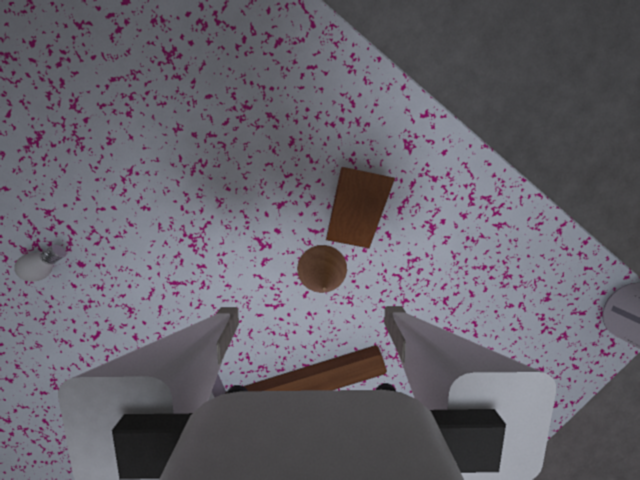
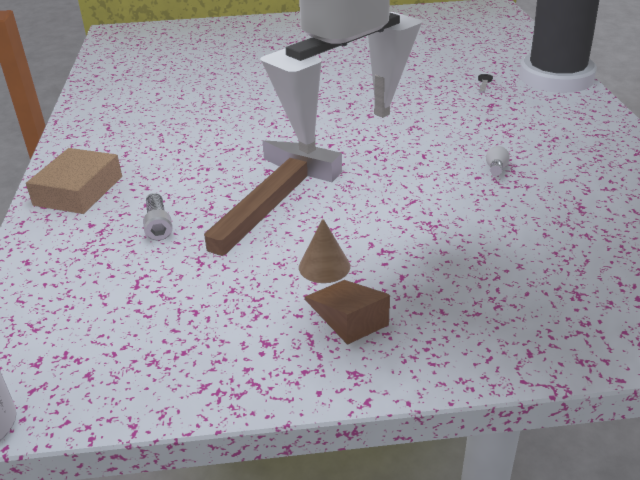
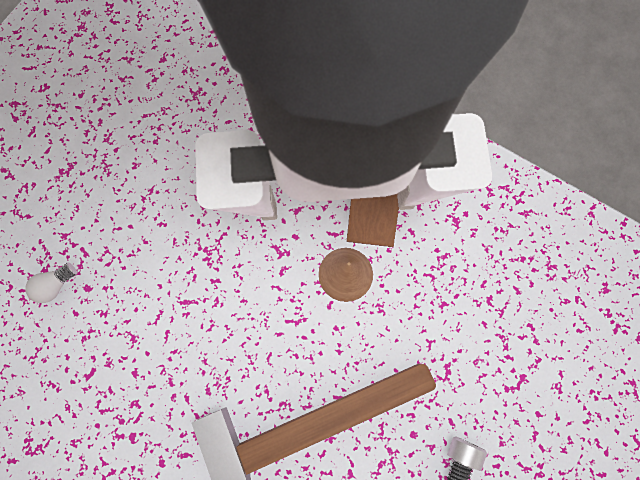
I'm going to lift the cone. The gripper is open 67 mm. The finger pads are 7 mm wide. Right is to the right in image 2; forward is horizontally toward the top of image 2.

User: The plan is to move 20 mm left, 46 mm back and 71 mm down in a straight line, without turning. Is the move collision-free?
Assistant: Yes.
